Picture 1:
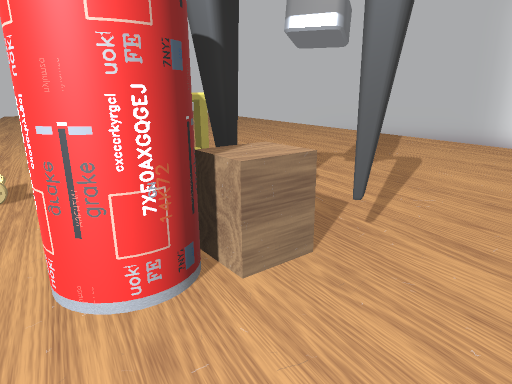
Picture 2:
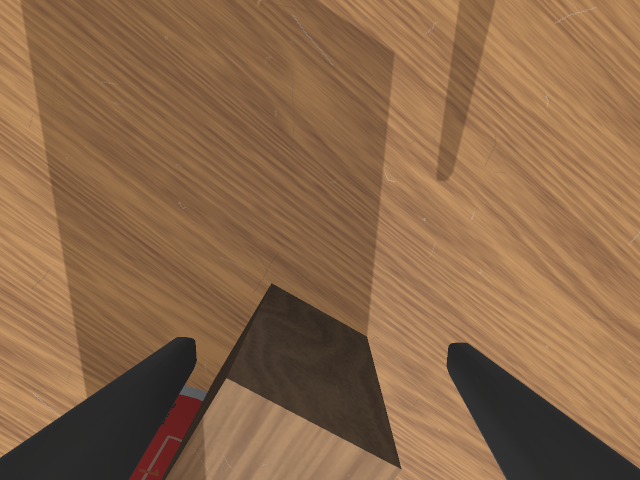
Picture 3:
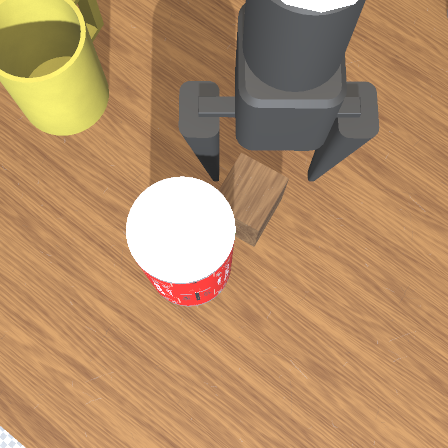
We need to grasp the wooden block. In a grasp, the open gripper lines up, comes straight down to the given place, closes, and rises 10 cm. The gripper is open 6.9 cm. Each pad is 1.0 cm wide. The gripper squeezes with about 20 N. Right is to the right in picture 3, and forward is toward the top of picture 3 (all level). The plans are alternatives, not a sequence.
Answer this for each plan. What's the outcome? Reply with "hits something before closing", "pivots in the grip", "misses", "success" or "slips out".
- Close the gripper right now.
slips out
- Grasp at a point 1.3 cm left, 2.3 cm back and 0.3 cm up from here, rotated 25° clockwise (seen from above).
success
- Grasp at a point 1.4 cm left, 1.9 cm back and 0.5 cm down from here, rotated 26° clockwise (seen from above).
success
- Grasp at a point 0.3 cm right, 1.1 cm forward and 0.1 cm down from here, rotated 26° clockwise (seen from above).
misses
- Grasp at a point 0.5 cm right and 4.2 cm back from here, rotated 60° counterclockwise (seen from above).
hits something before closing
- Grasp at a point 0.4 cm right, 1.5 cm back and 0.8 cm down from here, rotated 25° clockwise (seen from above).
success
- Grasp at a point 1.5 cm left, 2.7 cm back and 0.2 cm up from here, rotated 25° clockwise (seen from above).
success
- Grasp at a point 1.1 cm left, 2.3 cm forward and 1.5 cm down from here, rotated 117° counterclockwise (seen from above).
hits something before closing
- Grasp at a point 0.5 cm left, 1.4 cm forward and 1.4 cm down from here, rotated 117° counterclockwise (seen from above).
hits something before closing
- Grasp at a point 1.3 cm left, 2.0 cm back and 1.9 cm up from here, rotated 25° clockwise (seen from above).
success
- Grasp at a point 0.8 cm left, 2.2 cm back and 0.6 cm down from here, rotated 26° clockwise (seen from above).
success
